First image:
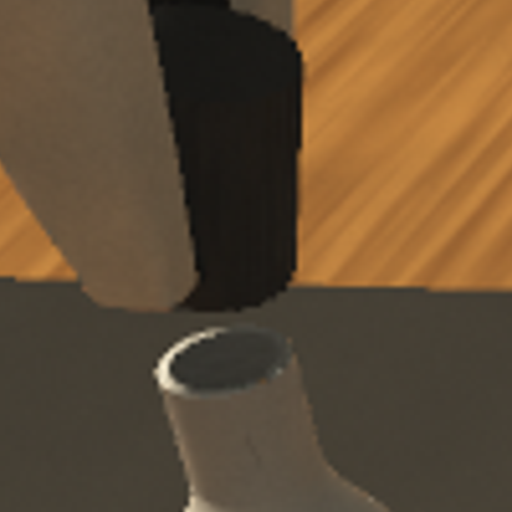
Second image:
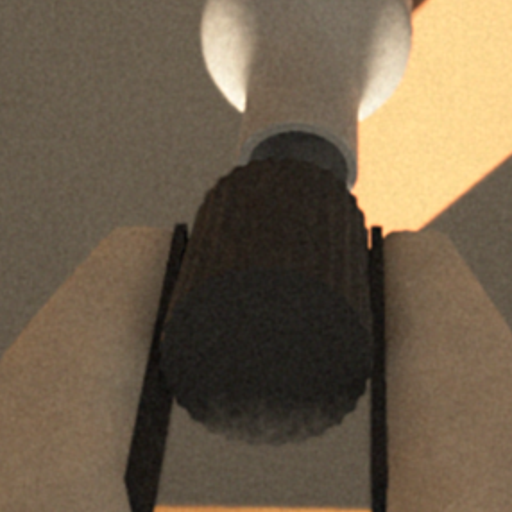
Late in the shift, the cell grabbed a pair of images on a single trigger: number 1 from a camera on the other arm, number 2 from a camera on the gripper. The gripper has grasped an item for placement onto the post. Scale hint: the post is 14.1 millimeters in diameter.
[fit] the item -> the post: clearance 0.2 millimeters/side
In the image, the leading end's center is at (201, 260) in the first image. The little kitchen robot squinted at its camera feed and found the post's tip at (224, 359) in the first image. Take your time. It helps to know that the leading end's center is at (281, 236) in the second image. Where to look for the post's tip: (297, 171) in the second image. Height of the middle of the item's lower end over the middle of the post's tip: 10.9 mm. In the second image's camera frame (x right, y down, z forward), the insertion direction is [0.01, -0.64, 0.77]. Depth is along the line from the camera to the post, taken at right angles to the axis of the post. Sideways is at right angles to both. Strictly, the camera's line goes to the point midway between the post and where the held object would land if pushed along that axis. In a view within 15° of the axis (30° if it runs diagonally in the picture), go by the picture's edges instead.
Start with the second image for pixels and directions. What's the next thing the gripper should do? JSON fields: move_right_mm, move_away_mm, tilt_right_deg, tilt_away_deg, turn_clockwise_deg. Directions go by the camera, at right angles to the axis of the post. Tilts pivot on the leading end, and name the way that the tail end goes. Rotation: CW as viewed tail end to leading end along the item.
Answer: {"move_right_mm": 1.2, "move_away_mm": -0.2, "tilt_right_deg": 1, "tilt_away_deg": 16, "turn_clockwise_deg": 0}
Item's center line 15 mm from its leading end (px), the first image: (203, 129)
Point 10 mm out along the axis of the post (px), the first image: (200, 273)
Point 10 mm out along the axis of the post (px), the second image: (293, 230)
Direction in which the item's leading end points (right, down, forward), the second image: [0.00, -0.41, 0.91]
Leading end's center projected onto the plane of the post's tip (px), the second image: (286, 171)
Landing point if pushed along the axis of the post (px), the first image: (228, 353)
